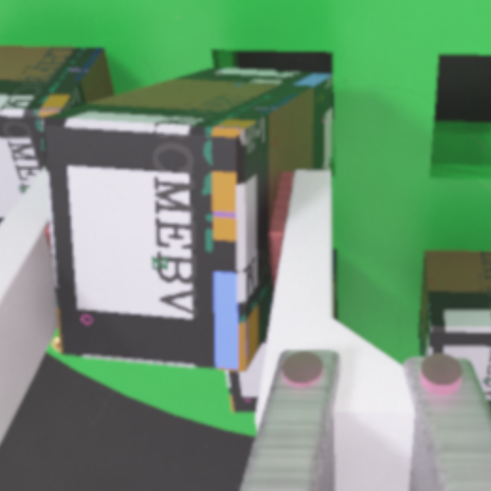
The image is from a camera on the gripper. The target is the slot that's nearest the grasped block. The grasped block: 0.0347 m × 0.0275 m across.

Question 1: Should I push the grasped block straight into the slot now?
Not yet. Tilt the grasped block's tail end 11° right and 19° farther from the camera, pivoting on its tip. Shift the grasped block 1 mm farther from the camera. Then guide it straight in.
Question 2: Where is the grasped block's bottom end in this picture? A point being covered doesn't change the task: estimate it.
(271, 147)
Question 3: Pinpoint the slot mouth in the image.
(276, 116)
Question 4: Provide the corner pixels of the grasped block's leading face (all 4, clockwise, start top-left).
(215, 71), (329, 77), (326, 221), (217, 213)
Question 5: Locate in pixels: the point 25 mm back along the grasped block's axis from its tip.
(239, 173)
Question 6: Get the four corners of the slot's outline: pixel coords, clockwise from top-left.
(210, 49), (333, 51), (335, 176), (226, 175)
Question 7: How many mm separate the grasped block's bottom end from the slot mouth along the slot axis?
16 mm
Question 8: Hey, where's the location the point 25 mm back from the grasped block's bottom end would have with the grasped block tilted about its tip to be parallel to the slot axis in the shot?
(256, 216)
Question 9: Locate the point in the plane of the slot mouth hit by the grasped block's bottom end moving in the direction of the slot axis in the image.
(279, 112)
